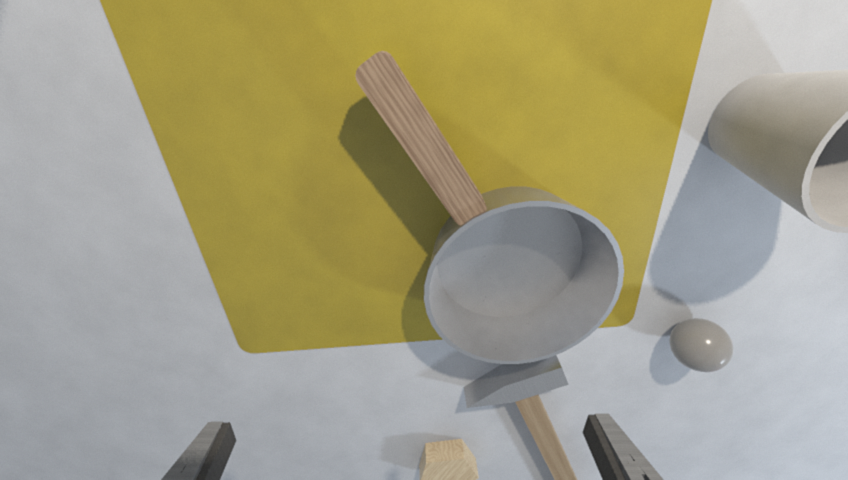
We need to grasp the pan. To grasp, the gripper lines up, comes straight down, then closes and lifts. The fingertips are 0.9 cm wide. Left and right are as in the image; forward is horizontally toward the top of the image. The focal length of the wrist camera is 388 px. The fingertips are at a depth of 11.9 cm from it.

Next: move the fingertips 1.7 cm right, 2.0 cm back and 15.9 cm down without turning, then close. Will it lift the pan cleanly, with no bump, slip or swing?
No
